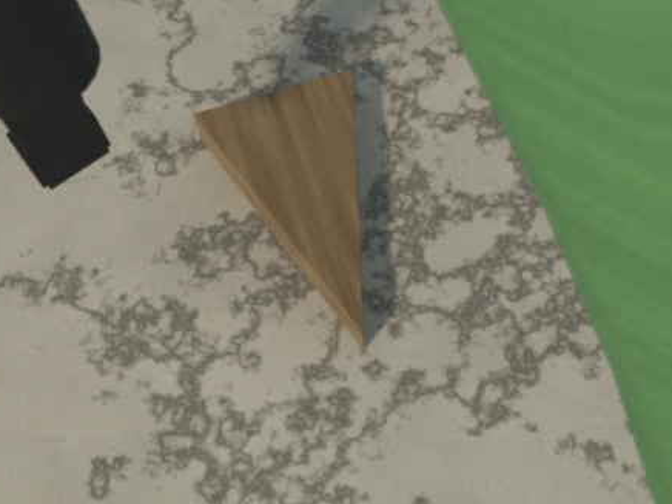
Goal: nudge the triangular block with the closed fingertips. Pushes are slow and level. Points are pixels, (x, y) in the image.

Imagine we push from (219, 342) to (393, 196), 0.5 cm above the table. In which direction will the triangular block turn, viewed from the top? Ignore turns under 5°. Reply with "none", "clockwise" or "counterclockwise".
counterclockwise
